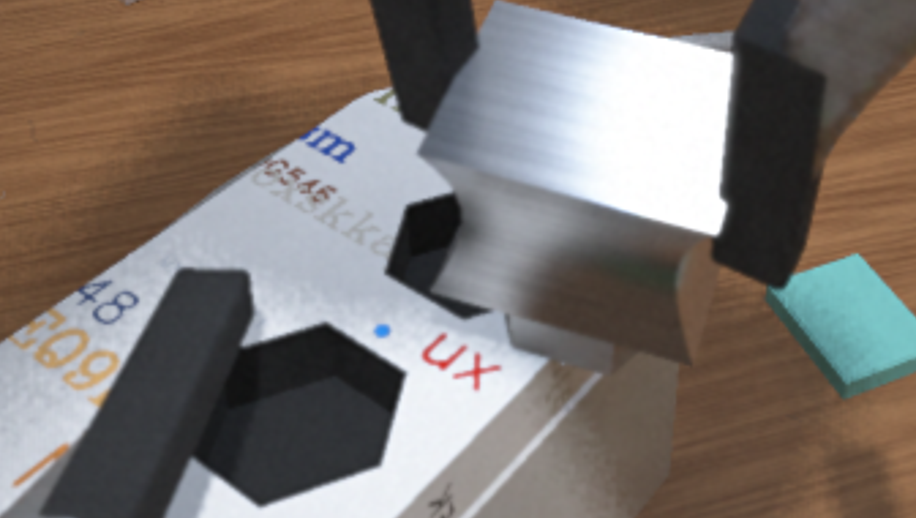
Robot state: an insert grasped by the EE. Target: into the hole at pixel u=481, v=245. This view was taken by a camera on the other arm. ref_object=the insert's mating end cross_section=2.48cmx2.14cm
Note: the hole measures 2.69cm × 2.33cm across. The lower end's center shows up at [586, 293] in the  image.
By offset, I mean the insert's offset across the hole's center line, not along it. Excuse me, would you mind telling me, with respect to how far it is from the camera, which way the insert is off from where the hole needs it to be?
Too near the camera
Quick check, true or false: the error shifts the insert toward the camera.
True
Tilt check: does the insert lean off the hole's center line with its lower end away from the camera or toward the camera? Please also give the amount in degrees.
away, 11°
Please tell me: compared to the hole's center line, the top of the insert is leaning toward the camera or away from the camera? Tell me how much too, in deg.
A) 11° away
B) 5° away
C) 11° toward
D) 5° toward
C
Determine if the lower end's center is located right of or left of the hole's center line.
right
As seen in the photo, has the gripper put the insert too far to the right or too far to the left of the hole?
It has put it too far to the right.
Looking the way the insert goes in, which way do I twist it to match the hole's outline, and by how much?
Clockwise, 19°
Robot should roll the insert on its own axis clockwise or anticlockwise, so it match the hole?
clockwise
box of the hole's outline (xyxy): [386, 182, 573, 316]
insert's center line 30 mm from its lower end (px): [595, 137]
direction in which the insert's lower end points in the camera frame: [-0.02, 0.70, 0.72]
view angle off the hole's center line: 46°
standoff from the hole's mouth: 2.3 mm
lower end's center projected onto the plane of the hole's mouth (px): [586, 306]
